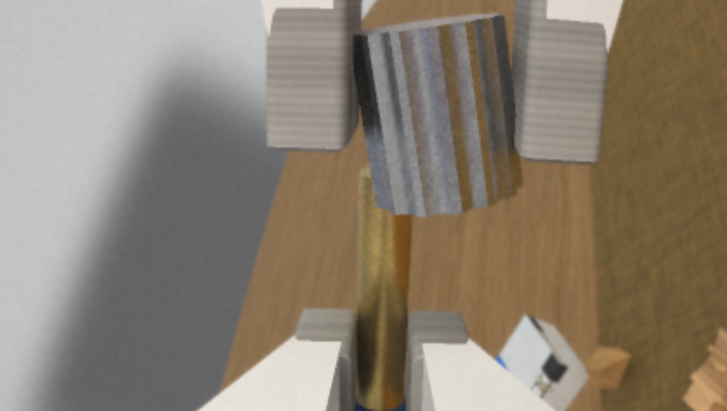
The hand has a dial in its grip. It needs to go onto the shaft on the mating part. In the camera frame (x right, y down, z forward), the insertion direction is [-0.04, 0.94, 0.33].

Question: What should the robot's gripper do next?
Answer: Swing the dial's back end 10.5° right, pivoting on its leading end. Shift the dial 8.4 mm left and 18.4 mm away from the camera. Then push it straight on.

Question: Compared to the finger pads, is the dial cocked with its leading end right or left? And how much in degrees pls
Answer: right, 10.5°
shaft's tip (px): (386, 172)
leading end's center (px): (448, 191)
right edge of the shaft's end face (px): (414, 173)
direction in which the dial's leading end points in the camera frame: [0.14, 0.93, 0.33]
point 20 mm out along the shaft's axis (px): (391, 37)
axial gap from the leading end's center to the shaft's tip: 2.7 mm
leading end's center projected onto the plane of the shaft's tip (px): (447, 212)
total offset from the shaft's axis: 20.3 mm
